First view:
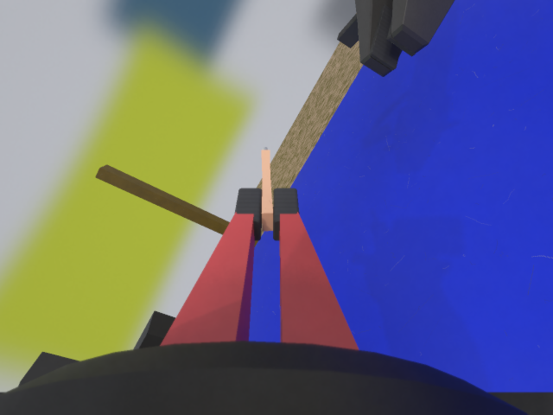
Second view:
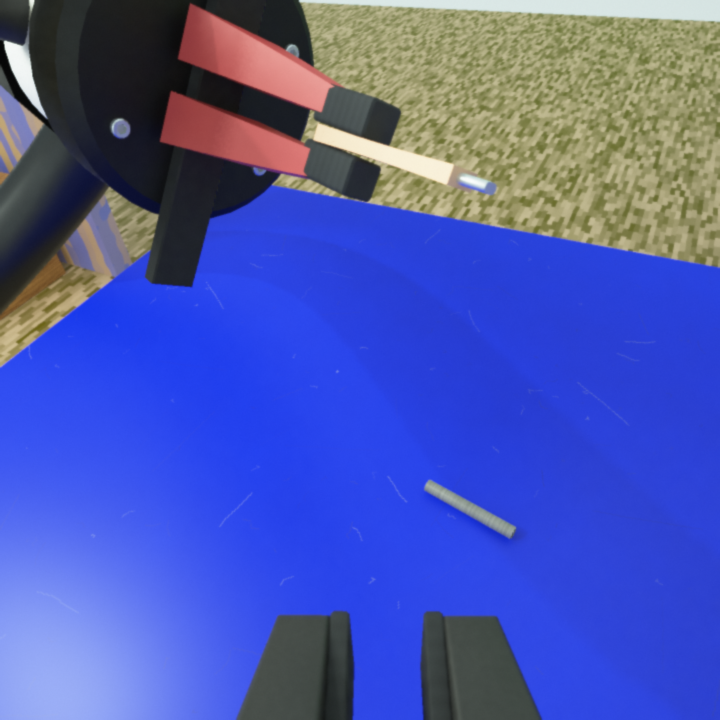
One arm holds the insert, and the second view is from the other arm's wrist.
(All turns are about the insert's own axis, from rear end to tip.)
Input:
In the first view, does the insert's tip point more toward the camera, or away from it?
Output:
Away
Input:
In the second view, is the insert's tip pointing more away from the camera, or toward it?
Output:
Toward
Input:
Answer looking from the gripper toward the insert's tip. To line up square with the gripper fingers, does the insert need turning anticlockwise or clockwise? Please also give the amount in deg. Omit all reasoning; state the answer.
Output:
0°
